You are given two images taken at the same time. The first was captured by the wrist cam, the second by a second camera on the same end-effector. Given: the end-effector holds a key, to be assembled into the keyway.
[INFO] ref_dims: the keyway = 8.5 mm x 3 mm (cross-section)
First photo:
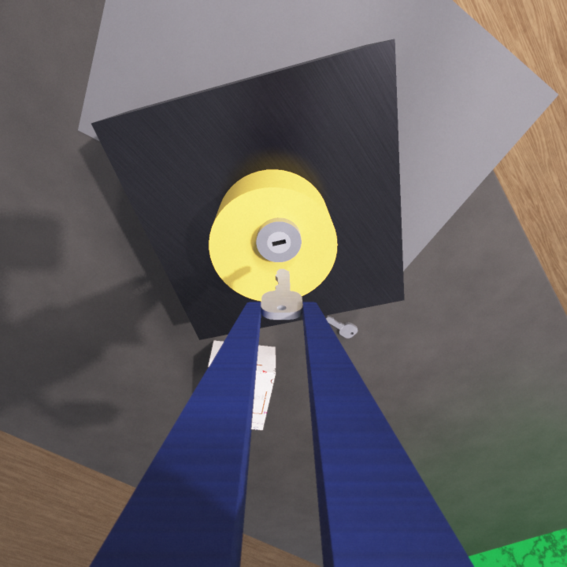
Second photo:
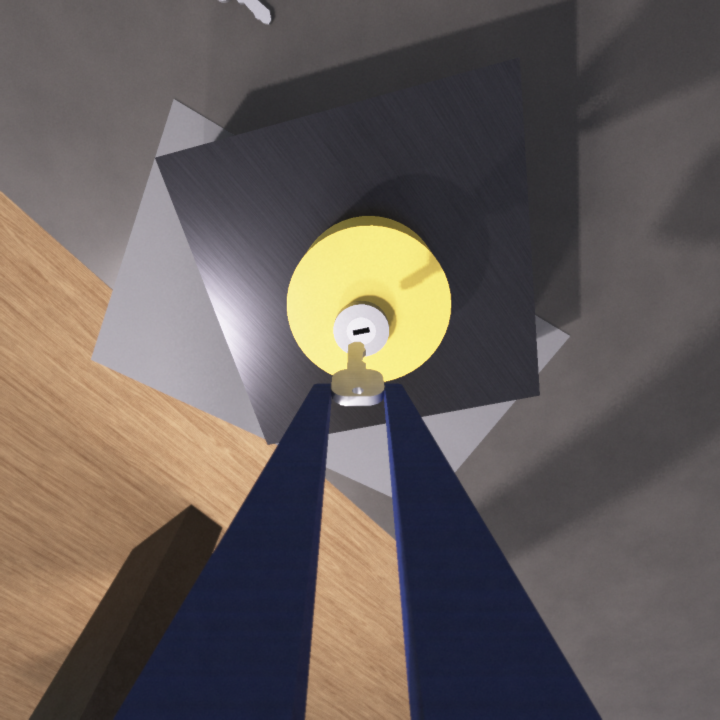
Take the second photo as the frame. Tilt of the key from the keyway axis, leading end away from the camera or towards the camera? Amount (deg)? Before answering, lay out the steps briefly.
If it were straight, the key would be seen about 23° from end-on
It's seen about 27° from end-on
Its back end leans 27 - 23 = 4° away from the camera, so its leading end points towards the camera
Answer: 4° towards
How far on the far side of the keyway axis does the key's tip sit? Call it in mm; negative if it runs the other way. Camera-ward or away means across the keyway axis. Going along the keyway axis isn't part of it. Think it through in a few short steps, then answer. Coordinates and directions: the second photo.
The second photo: leading end at [357, 344], keyway at [361, 331]
The first photo: leading end at [281, 271], keyway at [279, 242]
Let g be the gap along the axis, d the offset away from the second photo's camera, and s the offset to the right in the second photo
s ≈ -1.3 mm
In the second photo it looks 5.6 mm out along the axis: 0.36 g + 0.93 d + 0.01 s = 5.6
In the first photo it looks 15.4 mm out along the axis: 0.44 g - 0.89 d - 0.07 s = 15.4
Solving: g = 26.4 mm, d = -4.2 mm
Answer: -4.2
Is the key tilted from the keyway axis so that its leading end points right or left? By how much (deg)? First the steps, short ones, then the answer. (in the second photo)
Leading end at [357, 344]
30 mm back along its center line: [357, 381]
If it were straight, that would be at [355, 376]
The difference has a component of 2.2 px right
At about 2.74 px/mm, that's 2.2 / 2.74 = 0.8 mm
Its back end leans asin(0.8 / 30) = 2° that way, so its leading end points left
Answer: 2° left
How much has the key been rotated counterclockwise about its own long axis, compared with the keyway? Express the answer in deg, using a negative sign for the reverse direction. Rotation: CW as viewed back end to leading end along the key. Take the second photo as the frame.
-13
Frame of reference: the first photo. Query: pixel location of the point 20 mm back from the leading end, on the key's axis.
[281, 289]
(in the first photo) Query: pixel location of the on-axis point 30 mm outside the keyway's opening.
[279, 268]
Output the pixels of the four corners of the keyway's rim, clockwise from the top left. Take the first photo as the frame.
[271, 242], [285, 239], [286, 243], [272, 246]
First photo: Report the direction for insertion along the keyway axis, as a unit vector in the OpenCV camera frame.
[-0.02, -0.55, 0.83]
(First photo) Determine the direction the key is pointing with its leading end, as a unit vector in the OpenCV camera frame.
[0.00, -0.49, 0.87]
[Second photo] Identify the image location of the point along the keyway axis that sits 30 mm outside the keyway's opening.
[360, 356]
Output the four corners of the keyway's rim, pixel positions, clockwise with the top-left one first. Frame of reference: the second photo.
[352, 330], [369, 326], [370, 332], [353, 335]
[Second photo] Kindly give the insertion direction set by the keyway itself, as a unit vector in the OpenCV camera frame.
[0.02, -0.43, 0.90]
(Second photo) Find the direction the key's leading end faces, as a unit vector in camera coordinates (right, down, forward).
[0.00, -0.49, 0.87]
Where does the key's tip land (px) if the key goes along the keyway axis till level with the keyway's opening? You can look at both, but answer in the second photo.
[359, 323]
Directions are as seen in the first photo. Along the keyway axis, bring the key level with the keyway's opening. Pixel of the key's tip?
[280, 249]
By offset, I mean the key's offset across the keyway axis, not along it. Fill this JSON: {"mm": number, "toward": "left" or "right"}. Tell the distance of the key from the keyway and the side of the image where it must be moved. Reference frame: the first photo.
{"mm": 0.9, "toward": "left"}
